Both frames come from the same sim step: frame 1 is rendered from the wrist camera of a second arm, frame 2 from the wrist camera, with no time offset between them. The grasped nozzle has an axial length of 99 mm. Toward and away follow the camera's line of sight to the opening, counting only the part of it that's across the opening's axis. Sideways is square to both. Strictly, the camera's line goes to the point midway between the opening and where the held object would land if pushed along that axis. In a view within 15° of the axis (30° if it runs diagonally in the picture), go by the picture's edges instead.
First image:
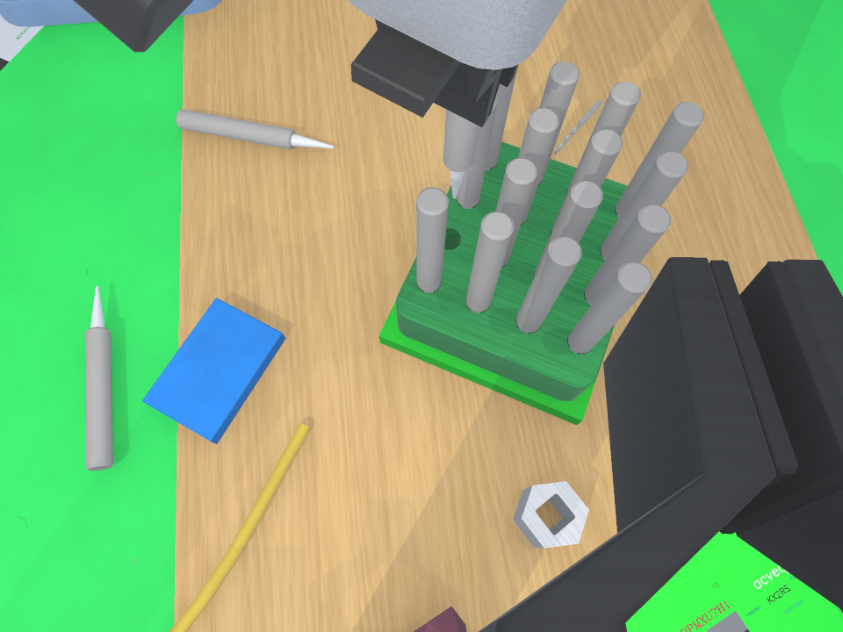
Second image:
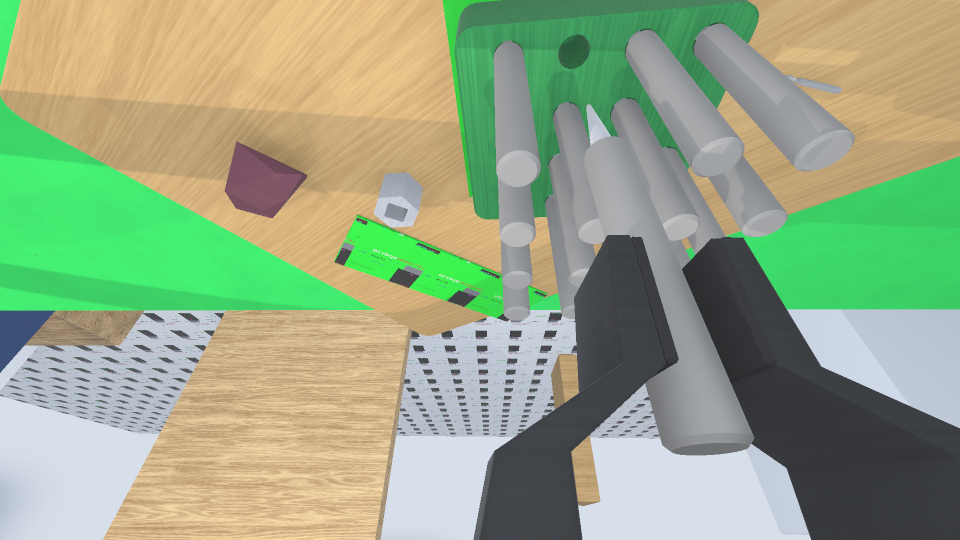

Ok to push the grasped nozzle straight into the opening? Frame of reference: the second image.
Yes. It's lined up and straight, so slide it straight in.

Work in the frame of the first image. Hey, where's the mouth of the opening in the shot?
[449, 239]

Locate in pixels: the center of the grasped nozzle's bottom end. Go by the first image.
[454, 197]

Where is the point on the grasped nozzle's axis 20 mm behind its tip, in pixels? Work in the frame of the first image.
[457, 170]

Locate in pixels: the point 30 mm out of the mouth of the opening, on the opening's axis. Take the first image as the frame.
[452, 207]

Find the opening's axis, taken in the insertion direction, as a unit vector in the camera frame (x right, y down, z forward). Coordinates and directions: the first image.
[0.00, 0.36, 0.93]

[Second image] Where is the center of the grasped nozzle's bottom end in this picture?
[588, 106]

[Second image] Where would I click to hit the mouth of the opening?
[573, 52]

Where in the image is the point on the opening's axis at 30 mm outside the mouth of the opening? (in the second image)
[587, 88]

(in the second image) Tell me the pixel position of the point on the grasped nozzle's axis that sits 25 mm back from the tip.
[604, 151]

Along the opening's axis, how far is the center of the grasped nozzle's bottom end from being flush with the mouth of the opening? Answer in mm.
40.3 mm

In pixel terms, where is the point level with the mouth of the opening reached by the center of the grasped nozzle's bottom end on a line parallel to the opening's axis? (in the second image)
[570, 54]

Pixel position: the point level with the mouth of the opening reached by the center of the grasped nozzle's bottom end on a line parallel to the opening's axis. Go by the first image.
[449, 241]
